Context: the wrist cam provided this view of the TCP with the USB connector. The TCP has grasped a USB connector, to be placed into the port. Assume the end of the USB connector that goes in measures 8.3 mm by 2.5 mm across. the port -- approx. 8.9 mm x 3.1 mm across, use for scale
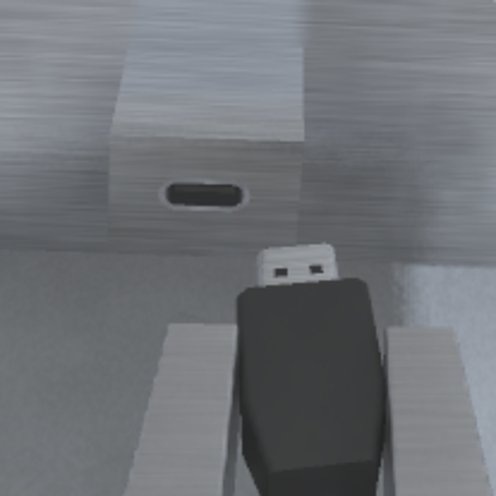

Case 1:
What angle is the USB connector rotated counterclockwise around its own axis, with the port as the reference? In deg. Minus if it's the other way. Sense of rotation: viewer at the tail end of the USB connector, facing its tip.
3
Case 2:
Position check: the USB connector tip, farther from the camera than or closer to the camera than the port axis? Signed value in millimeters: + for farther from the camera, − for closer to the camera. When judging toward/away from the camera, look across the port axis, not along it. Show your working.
Tip at [295, 253], port at [204, 194]
Gap along the axis ≈ 7.6 mm
Pushed straight in, it lands at [295, 197]
Its miss has a component of 0.3 px farther from the camera
Scale that way ≈ 7.17 px/mm
Offset = 0.3 / 7.17 = 0.0 mm
Final answer: 0.0
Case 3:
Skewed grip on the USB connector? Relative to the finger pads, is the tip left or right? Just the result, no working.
Left
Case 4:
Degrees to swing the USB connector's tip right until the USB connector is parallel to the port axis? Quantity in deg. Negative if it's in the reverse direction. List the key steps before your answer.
Tip at [295, 253]
20 mm back along its center line: [316, 440]
If it were straight, that would be at [295, 440]
The difference has a component of 21.3 px right
At about 11.24 px/mm, that's 21.3 / 11.24 = 1.9 mm
Its tail end leans asin(1.9 / 20) = 5° that way, so its tip points left
Final answer: 5
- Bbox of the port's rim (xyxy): [165, 182, 243, 206]
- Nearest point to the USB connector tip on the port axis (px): [198, 250]
